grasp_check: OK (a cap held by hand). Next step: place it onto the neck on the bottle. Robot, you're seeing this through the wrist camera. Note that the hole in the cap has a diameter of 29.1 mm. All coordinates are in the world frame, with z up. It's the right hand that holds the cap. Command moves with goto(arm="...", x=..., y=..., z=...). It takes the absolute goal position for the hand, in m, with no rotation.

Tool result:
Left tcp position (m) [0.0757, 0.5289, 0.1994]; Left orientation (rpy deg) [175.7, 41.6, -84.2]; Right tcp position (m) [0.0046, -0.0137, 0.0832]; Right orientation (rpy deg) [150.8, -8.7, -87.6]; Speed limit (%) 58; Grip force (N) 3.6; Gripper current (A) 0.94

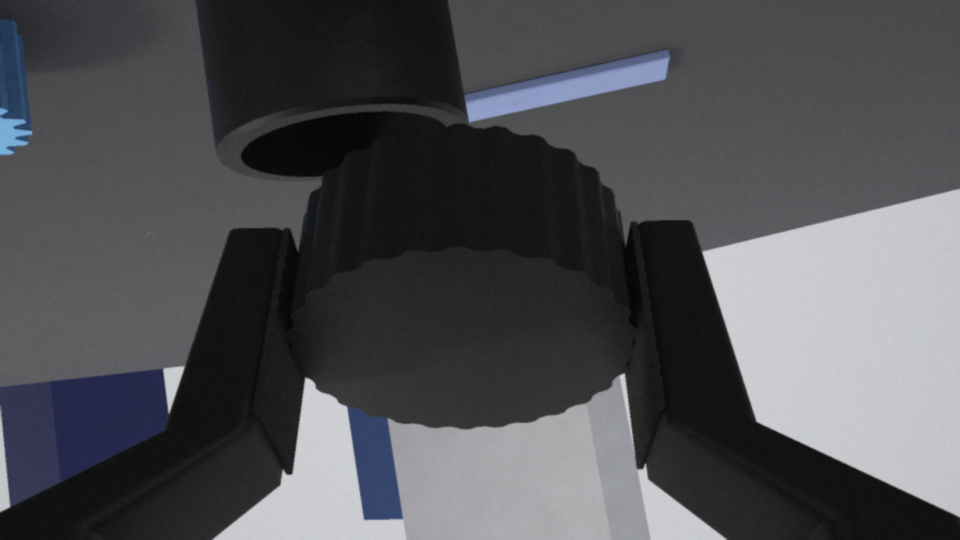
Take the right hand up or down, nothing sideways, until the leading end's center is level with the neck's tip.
goto(arm="right", x=0.0046, y=-0.0137, z=0.0712)
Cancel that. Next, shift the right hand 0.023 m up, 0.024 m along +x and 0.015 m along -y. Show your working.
Now at [0.0046, -0.0137, 0.0832]
Move by [0.0240, -0.0150, 0.0230]
x: 0.0046 + 0.0240 = 0.0286
y: -0.0137 - 0.0150 = -0.0287
z: 0.0832 + 0.0230 = 0.1062
Final answer: goto(arm="right", x=0.0286, y=-0.0287, z=0.1062)
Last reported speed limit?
58%
